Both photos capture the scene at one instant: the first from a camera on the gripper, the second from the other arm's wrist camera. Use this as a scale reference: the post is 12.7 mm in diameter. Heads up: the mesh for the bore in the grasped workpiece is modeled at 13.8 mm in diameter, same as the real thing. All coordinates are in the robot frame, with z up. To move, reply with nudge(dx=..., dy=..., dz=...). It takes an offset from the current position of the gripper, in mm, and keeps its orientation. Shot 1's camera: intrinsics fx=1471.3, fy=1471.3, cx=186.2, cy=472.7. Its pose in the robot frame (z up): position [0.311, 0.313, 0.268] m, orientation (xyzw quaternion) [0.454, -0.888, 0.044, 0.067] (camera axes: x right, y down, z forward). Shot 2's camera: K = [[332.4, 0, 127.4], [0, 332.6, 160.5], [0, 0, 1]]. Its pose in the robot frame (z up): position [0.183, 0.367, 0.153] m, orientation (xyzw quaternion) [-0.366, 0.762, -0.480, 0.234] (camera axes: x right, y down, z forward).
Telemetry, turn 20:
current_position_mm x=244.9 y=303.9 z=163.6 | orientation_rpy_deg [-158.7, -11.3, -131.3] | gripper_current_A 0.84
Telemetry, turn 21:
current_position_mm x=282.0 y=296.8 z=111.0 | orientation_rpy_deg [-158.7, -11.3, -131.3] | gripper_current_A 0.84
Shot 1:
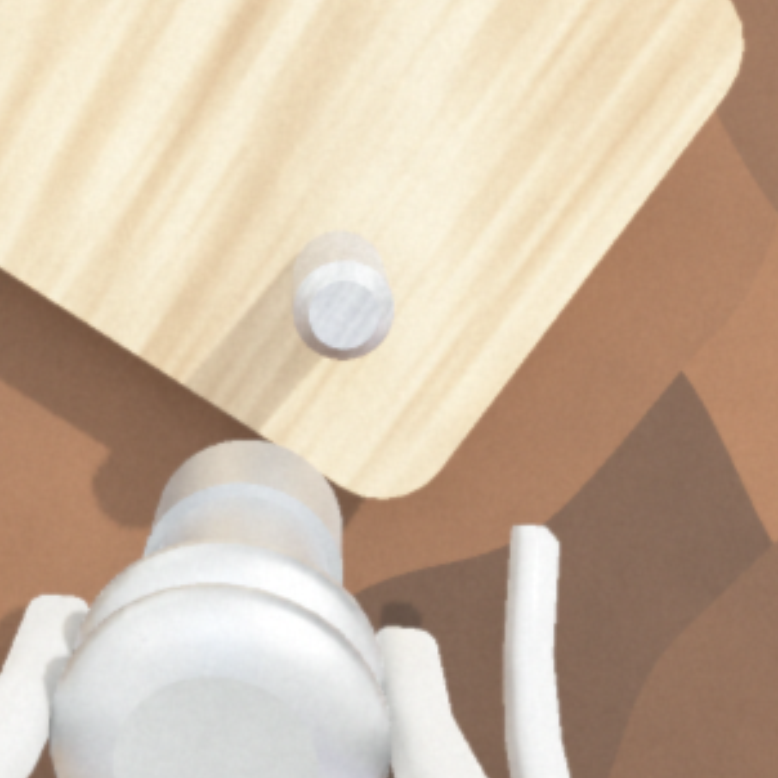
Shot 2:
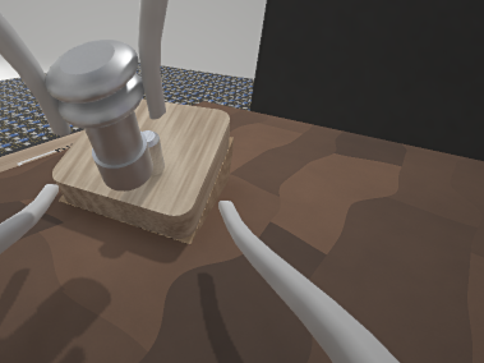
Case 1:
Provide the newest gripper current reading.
0.84 A

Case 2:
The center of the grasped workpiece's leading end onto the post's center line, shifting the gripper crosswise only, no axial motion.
nudge(dx=14.0, dy=-22.0, dz=11.4)

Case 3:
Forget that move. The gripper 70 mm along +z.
nudge(dx=0.0, dy=0.0, dz=70.0)
